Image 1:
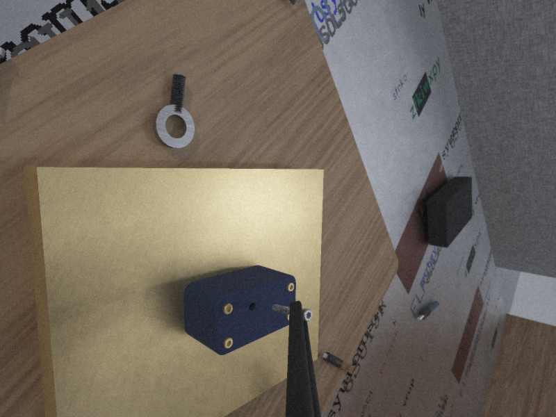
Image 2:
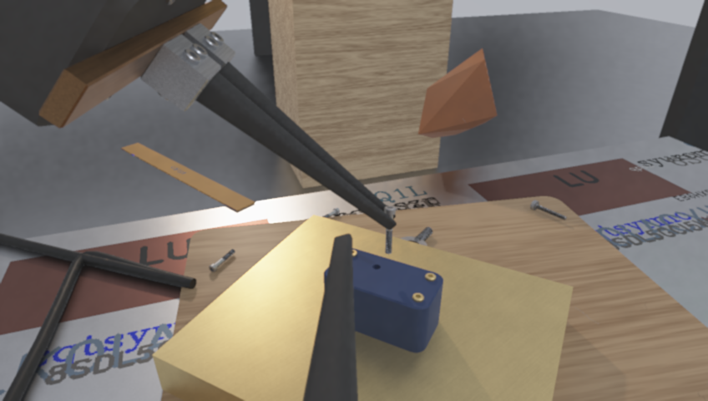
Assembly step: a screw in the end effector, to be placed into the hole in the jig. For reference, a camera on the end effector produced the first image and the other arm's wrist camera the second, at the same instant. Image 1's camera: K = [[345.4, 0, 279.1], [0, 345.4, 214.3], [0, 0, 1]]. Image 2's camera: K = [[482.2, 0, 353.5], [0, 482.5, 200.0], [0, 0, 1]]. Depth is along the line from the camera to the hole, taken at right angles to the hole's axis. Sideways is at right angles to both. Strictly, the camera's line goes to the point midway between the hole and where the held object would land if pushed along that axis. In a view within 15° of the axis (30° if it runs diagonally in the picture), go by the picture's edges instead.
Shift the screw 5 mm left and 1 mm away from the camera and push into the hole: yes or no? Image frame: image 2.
No. Tilt the screw's back end 10.7° towards the camera, pivoting on its tip. Then make that move, and slide it straight in.
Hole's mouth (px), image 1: [252, 306]
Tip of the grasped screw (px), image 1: [274, 307]
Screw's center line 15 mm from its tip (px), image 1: [298, 313]
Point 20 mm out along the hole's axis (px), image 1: [285, 321]
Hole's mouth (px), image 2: [376, 266]
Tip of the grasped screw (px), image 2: [388, 252]
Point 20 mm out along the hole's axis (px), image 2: [377, 228]
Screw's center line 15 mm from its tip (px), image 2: [389, 220]
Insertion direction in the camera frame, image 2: [0.00, 0.87, 0.49]
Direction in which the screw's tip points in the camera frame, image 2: [-0.01, 0.95, 0.32]
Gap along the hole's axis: 9 mm
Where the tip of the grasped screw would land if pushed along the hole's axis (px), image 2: [387, 269]
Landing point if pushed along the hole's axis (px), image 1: [260, 301]

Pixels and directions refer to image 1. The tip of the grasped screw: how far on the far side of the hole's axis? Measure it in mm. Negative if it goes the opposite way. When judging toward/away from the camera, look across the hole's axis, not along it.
4

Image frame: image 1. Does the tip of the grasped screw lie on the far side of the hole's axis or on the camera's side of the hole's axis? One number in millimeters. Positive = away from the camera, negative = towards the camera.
4
